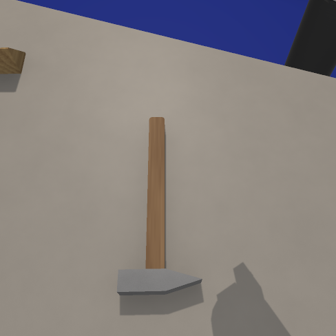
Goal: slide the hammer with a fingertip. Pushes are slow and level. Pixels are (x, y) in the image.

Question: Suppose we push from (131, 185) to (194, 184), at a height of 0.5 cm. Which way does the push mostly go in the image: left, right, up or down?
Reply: right

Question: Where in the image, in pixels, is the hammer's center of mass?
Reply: (152, 268)

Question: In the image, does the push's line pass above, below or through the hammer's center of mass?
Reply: Above it

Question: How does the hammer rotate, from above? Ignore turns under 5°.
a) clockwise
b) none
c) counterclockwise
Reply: a
